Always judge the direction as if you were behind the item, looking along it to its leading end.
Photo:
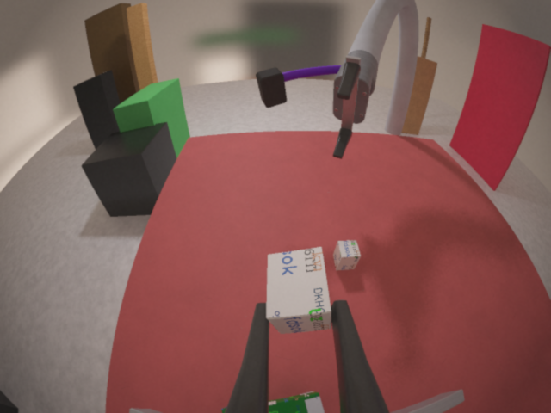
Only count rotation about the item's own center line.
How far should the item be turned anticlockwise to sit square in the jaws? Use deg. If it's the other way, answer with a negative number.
-13
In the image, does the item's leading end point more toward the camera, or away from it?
away
